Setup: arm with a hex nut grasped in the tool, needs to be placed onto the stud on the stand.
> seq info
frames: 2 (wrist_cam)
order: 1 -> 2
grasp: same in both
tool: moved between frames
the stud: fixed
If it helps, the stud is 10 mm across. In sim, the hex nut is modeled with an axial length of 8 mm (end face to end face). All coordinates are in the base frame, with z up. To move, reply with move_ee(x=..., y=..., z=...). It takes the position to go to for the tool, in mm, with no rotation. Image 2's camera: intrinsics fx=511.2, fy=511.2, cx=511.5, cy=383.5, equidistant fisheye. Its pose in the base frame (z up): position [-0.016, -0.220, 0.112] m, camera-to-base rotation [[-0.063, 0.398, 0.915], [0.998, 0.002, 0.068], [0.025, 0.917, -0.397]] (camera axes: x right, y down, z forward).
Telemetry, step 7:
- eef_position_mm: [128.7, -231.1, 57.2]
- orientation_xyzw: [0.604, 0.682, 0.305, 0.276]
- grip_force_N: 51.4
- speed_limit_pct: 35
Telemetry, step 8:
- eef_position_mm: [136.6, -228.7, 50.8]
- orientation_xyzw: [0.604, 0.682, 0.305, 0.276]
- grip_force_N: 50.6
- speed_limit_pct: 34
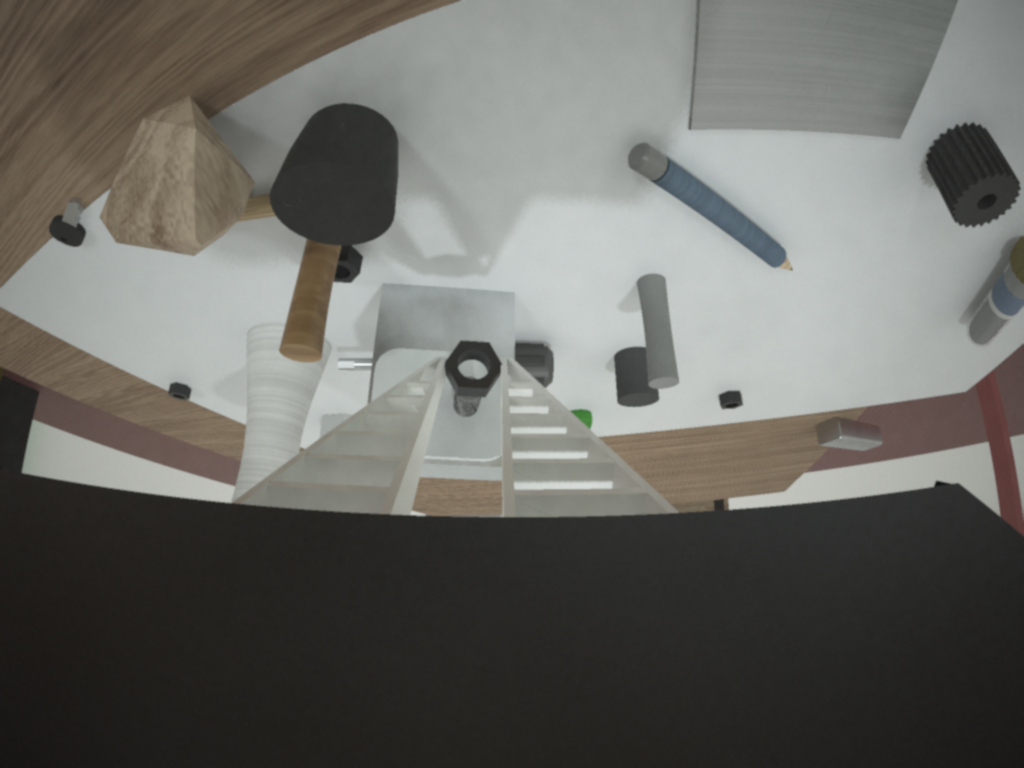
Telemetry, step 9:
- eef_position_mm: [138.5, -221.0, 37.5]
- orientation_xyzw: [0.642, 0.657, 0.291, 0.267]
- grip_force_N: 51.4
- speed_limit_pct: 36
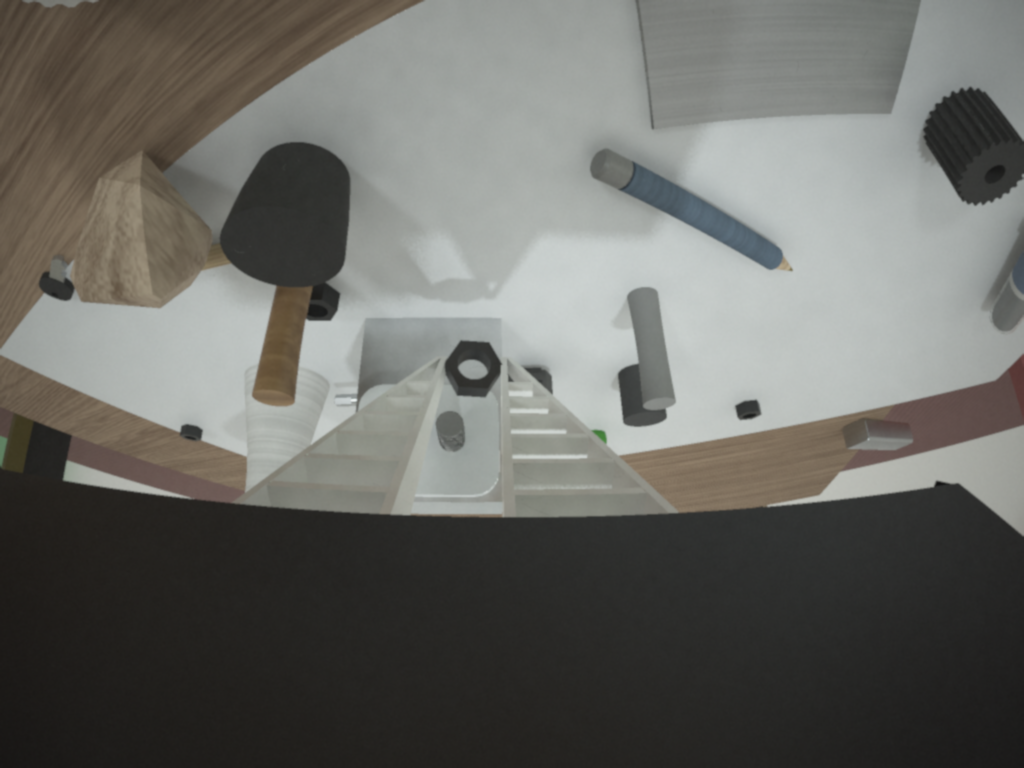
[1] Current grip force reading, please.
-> 51.4 N

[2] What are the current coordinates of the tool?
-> [138.5, -221.0, 37.5]
